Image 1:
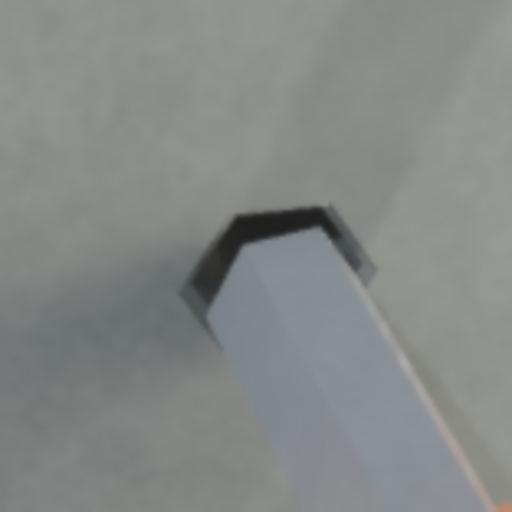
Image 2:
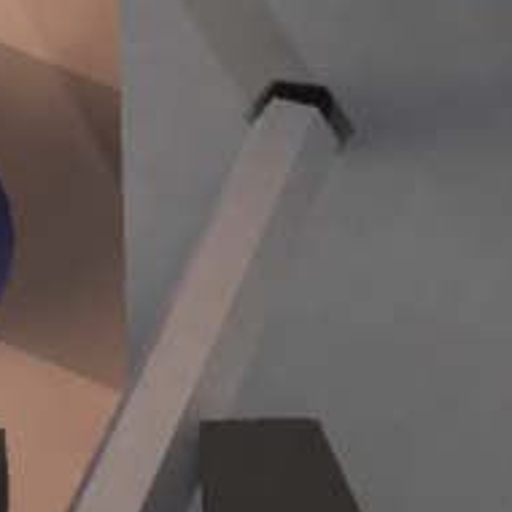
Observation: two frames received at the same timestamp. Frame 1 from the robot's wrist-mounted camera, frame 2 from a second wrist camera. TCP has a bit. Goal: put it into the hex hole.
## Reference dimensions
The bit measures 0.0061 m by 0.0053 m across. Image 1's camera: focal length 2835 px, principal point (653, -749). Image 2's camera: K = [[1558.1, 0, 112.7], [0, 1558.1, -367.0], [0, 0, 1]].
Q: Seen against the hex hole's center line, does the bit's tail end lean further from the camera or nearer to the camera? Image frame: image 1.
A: nearer
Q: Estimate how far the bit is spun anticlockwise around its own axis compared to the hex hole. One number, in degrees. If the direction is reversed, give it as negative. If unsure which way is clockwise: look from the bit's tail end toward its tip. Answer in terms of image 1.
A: +1
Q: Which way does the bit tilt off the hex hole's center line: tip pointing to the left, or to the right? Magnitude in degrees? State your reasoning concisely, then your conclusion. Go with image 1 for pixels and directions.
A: Tip at (280, 291)
10 mm back along its center line: (364, 446)
If it were straight, that would be at (315, 478)
The difference has a component of 54.9 px to the right
At about 28.54 px/mm, that's 54.9 / 28.54 = 1.9 mm
Its tail end leans asin(1.9 / 10) = 11° that way, so its tip points to the left
Final answer: 11 degrees left
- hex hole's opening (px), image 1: (278, 281)
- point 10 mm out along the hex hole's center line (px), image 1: (313, 466)
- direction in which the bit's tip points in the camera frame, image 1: [-0.42, -0.23, 0.88]
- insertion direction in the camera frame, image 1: [-0.25, -0.33, 0.91]
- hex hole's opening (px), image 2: (299, 122)
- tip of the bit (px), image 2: (298, 129)
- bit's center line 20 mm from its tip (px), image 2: (195, 358)
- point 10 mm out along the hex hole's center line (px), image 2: (279, 221)
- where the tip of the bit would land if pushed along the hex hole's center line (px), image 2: (299, 123)
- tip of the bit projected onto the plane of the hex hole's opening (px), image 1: (278, 280)
